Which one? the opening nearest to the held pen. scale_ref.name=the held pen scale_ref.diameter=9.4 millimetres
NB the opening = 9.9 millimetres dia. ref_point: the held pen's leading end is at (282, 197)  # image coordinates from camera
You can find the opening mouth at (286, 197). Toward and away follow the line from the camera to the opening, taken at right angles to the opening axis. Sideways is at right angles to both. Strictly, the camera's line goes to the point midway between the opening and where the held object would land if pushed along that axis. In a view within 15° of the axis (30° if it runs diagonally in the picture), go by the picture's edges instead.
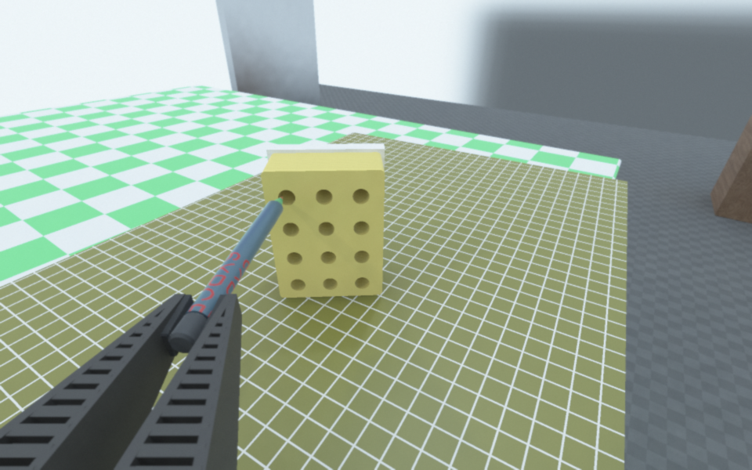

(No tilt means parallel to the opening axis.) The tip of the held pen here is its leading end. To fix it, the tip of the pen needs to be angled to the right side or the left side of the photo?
It needs to be angled to the left side.
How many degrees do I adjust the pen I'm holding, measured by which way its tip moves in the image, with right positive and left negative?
-7°
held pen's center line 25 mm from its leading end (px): (268, 217)
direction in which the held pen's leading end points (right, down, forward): [0.08, -0.51, 0.85]
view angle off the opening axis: 27°
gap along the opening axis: 0.2 mm
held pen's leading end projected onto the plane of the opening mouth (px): (282, 197)
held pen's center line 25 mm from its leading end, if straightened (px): (274, 218)
